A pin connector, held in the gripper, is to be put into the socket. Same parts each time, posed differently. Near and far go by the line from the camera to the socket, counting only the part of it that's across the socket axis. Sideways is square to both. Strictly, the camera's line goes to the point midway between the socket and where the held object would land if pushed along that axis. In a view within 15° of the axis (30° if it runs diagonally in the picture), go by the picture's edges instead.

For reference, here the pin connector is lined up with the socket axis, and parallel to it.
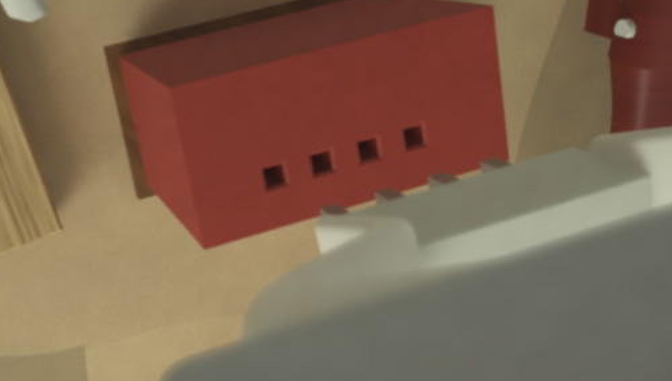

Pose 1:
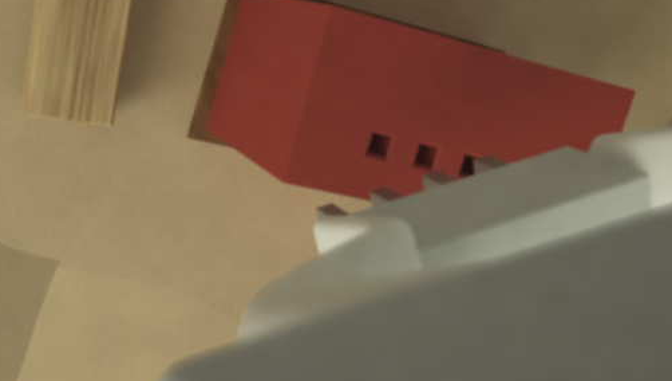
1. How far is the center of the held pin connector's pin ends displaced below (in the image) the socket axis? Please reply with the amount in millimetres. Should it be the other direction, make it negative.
+6.2
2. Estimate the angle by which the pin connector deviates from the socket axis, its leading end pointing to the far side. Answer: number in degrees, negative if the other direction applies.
-3

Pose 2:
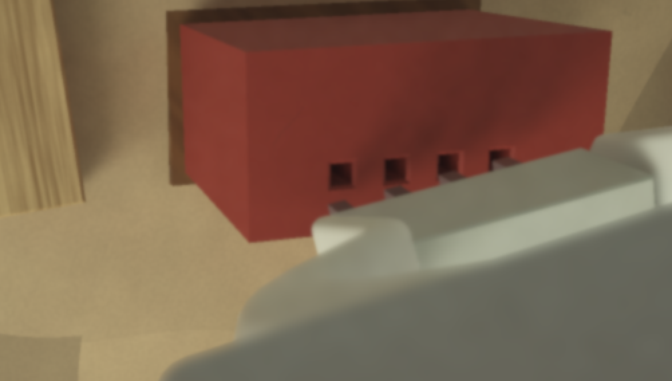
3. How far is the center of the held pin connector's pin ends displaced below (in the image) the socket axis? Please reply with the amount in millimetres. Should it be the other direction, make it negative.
+2.7
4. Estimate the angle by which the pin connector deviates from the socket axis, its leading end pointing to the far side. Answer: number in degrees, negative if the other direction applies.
+2

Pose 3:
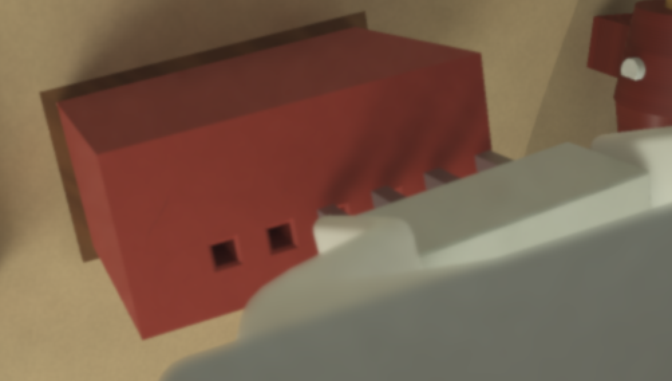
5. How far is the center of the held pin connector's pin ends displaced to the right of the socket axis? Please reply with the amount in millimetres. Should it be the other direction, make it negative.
+13.5
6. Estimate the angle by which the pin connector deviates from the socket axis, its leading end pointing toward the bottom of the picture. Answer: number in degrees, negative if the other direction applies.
-2

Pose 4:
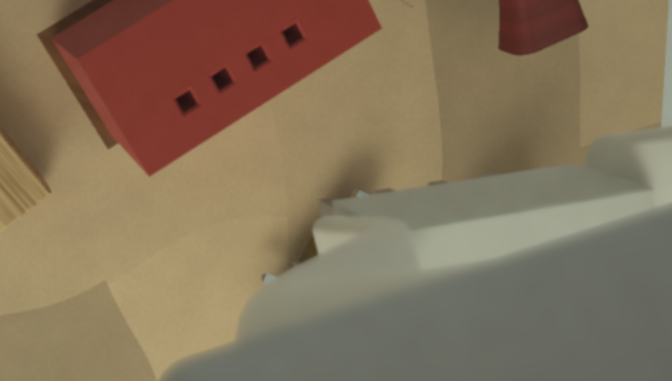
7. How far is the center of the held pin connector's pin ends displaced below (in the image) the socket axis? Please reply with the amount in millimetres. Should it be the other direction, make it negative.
+6.6

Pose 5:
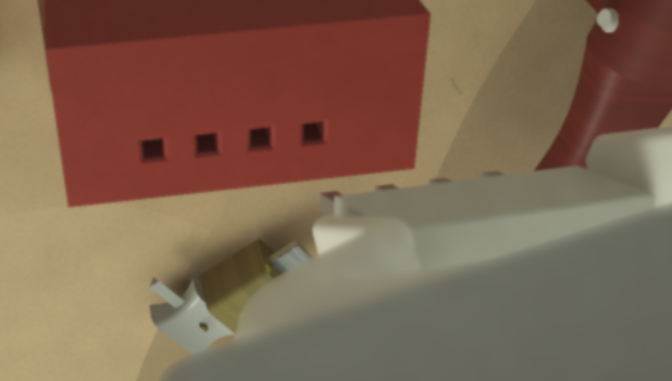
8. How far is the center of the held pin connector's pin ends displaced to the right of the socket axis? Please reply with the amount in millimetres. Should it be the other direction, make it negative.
+19.7
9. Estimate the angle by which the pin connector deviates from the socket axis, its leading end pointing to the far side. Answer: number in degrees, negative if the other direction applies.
+14

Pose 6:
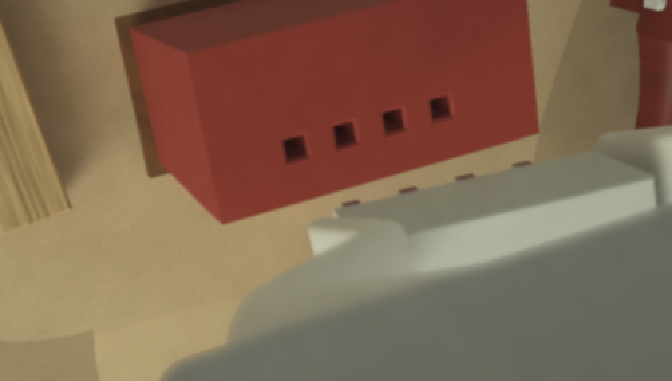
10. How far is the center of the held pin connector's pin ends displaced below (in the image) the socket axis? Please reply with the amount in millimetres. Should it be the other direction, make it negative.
+4.1
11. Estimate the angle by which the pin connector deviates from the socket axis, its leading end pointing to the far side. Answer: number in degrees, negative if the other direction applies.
+10

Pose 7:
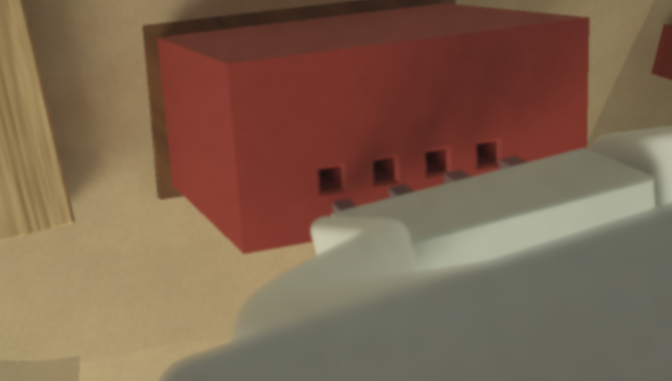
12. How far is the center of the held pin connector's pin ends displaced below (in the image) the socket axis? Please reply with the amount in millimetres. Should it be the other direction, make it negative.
+1.8
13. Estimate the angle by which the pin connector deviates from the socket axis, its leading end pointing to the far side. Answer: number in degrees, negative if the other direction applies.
+5
